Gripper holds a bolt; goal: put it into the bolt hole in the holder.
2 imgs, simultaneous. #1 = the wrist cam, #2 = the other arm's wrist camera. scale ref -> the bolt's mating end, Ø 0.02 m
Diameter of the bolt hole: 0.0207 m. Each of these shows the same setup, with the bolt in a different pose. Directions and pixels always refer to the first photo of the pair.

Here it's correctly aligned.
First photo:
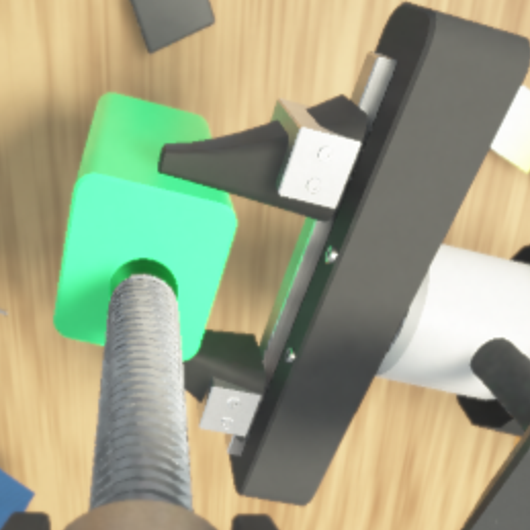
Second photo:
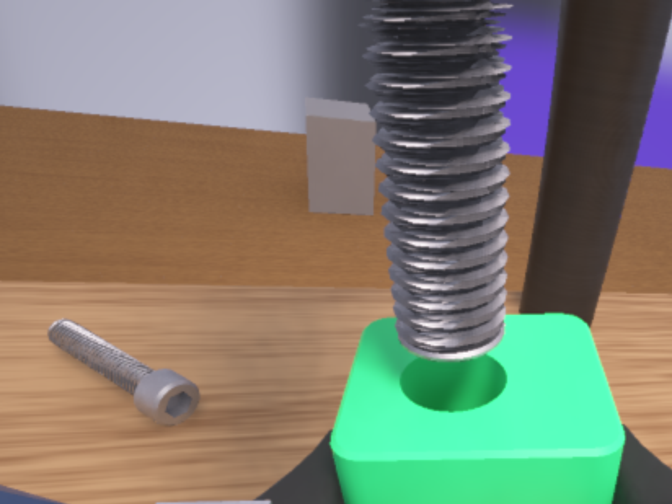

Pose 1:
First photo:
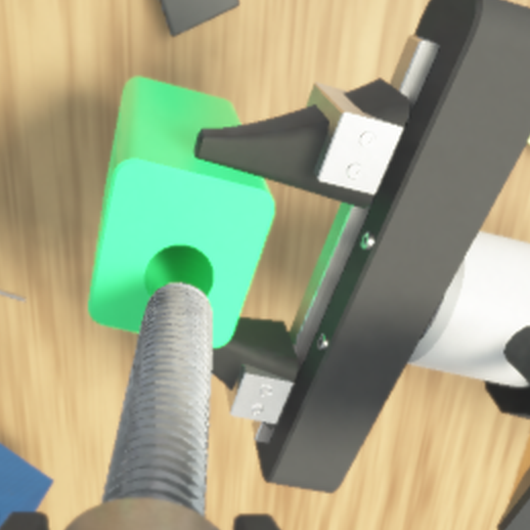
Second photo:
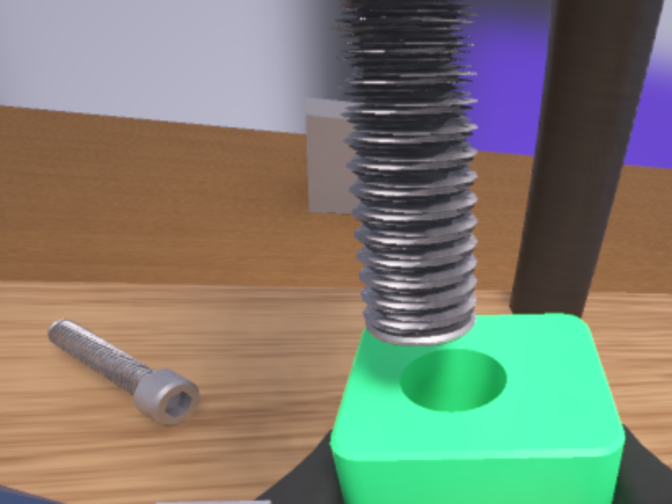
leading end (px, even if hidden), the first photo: (178, 314)
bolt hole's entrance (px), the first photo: (179, 278)

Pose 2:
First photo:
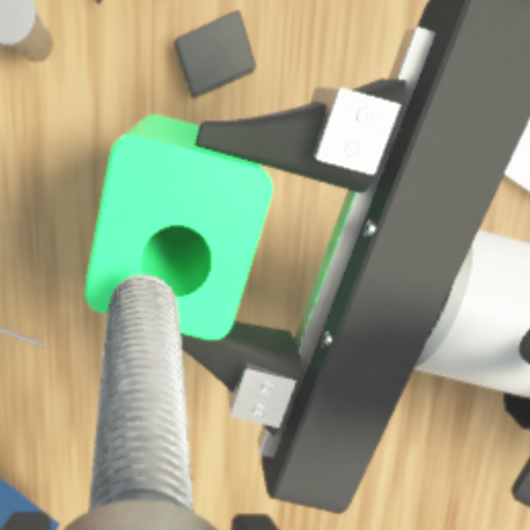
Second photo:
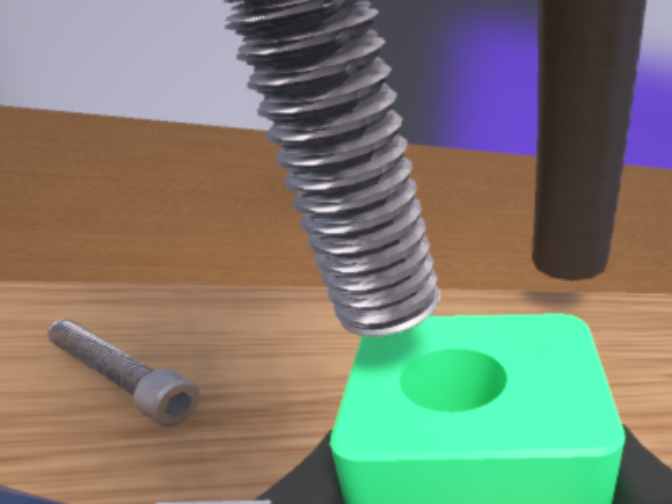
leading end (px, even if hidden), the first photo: (143, 306)
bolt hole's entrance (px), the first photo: (176, 261)

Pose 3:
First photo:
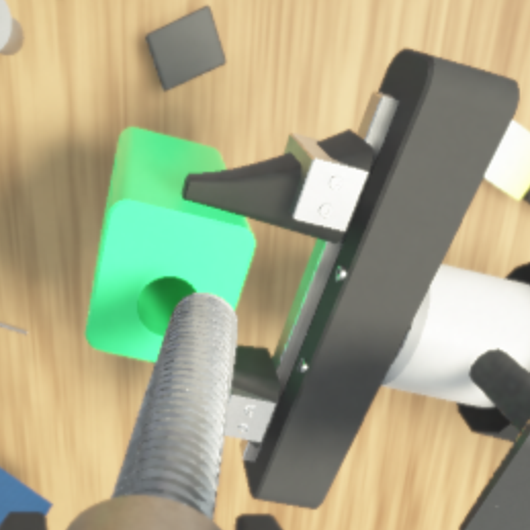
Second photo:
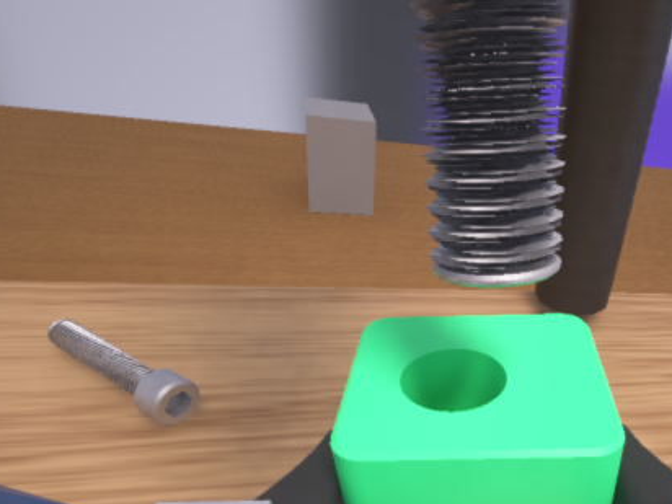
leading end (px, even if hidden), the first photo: (203, 324)
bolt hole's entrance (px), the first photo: (168, 307)

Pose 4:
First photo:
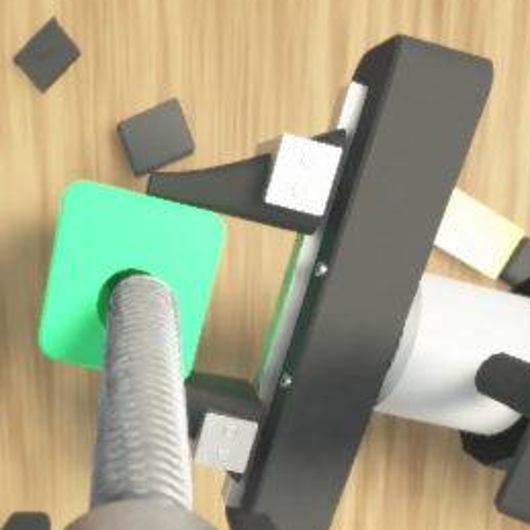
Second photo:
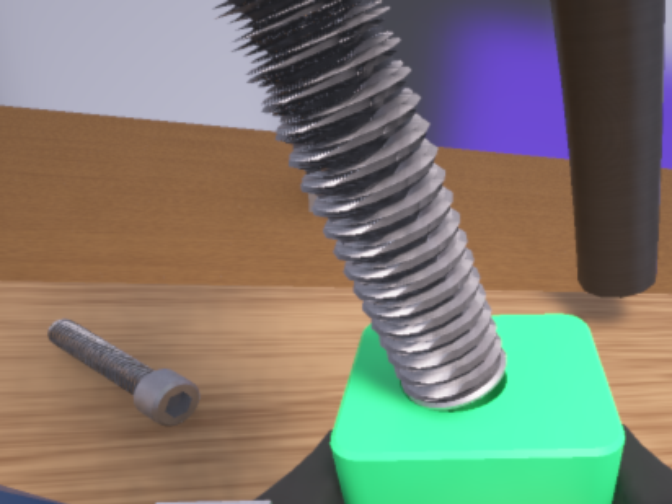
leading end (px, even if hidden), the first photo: (143, 306)
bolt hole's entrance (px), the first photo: (132, 305)
